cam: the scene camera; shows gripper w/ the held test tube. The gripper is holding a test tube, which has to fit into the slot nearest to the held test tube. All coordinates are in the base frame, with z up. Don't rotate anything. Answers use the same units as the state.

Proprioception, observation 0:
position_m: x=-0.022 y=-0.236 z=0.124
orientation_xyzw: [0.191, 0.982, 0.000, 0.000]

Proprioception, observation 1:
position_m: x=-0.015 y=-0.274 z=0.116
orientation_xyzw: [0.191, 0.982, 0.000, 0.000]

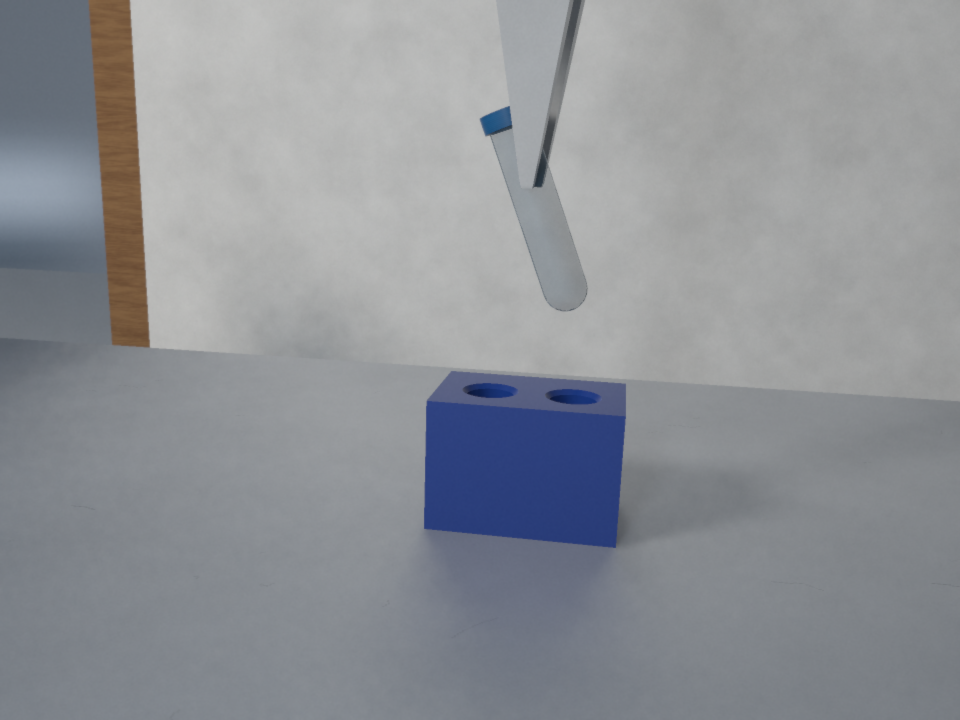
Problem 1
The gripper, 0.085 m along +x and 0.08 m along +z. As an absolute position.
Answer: x=0.070 y=-0.274 z=0.196
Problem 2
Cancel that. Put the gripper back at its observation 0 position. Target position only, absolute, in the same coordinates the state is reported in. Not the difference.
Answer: x=-0.022 y=-0.236 z=0.124
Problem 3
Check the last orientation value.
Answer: [0.191, 0.982, 0.000, 0.000]
